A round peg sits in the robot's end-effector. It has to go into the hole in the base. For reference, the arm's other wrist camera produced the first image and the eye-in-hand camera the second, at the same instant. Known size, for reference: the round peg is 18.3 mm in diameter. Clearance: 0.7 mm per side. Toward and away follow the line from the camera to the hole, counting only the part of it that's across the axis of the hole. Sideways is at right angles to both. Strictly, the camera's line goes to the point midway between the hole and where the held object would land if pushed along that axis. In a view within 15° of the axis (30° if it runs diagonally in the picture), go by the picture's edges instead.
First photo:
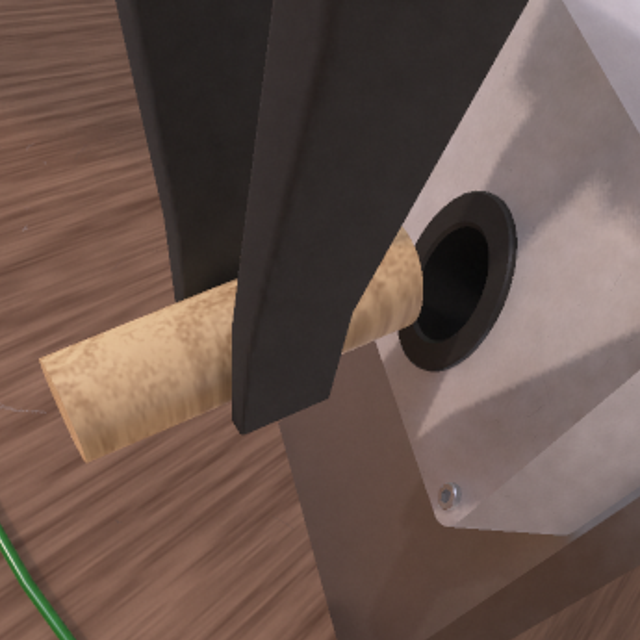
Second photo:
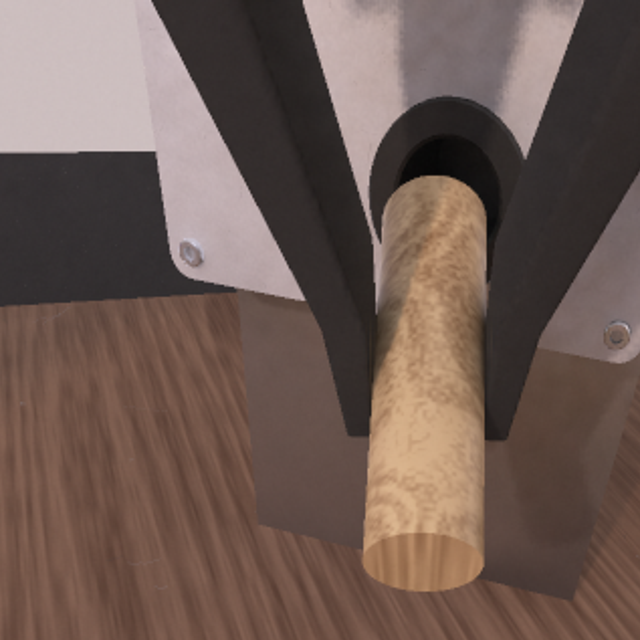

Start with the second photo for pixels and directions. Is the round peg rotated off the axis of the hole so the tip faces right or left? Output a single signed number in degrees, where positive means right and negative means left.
-13
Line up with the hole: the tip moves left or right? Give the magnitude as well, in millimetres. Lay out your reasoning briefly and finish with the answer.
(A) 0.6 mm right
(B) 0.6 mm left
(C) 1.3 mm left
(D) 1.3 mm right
Tip at (434, 225), hole at (446, 204)
Gap along the axis ≈ 13.2 mm
Pushed straight in, it lands at (453, 205)
Its miss has a component of 6.8 px right
Scale that way ≈ 5.19 px/mm
Offset = 6.8 / 5.19 = 1.3 mm
Answer: C
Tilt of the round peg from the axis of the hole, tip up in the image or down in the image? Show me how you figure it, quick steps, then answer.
Tip at (434, 225)
50 mm back along its center line: (425, 471)
If it were straight, that would be at (333, 333)
The difference has a component of 146.7 px down in the image
At about 6.71 px/mm, that's 146.7 / 6.71 = 21.9 mm
Its tail end leans asin(21.9 / 50) = 26° that way, so its tip points up in the image
Answer: up
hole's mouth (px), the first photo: (447, 284)
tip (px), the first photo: (394, 274)
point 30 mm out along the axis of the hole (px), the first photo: (316, 248)
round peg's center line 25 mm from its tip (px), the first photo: (274, 324)
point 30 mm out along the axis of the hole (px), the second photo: (398, 254)
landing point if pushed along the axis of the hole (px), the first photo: (449, 289)
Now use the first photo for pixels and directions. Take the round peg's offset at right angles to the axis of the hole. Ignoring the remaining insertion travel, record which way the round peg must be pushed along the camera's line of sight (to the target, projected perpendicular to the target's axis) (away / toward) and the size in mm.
Away, 1.1 mm
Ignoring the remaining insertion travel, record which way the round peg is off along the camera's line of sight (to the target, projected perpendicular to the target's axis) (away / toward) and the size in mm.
Toward, 1.1 mm
